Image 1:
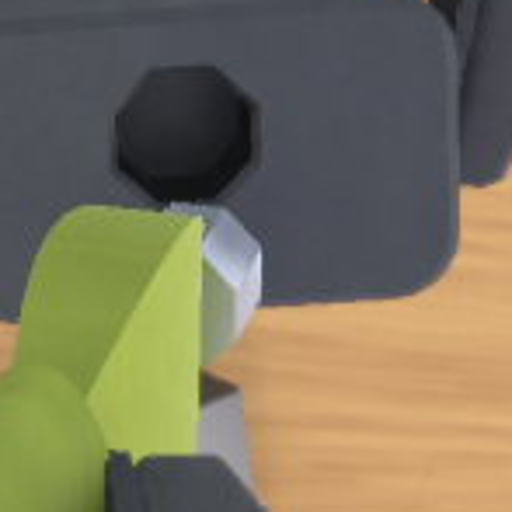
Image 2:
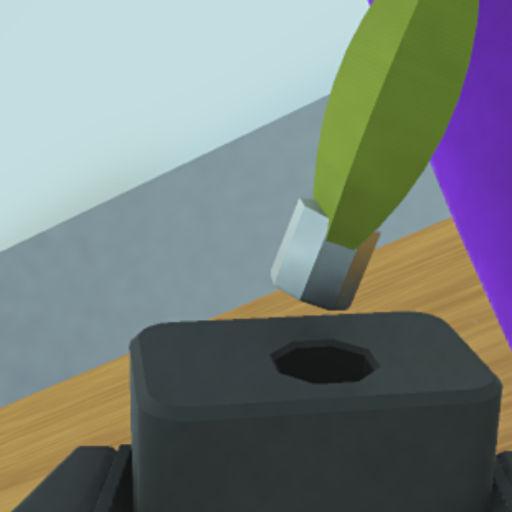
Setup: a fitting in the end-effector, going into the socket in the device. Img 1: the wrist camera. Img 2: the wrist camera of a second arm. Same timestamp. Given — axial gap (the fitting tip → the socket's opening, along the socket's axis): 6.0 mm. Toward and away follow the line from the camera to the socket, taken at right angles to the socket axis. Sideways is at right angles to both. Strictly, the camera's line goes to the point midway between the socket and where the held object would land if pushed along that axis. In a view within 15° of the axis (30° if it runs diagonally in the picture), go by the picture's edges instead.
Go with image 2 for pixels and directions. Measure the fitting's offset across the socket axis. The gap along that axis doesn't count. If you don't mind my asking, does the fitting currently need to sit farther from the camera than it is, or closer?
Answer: closer
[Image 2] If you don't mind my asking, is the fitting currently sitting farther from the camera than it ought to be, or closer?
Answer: farther
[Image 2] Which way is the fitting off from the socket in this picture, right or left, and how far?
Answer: Left, 2.6 mm
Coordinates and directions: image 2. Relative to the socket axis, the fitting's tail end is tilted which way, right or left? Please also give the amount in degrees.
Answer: Right, 19°
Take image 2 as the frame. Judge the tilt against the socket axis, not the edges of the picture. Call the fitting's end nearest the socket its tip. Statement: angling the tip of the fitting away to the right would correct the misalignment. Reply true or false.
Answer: true
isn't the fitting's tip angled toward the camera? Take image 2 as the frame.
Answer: yes
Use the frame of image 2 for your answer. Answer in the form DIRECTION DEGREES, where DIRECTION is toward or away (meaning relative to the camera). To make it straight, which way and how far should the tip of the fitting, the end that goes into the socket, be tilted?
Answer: away 5
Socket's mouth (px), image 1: (184, 139)
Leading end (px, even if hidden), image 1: (199, 263)
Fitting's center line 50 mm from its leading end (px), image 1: (47, 492)
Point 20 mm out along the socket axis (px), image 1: (213, 200)
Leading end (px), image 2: (308, 293)
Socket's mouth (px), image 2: (324, 360)
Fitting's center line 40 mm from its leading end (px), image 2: (415, 29)
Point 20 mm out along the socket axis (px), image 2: (330, 220)
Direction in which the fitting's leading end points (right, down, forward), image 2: [-0.35, 0.91, 0.22]
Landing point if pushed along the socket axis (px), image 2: (307, 331)
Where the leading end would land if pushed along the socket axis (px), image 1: (191, 243)
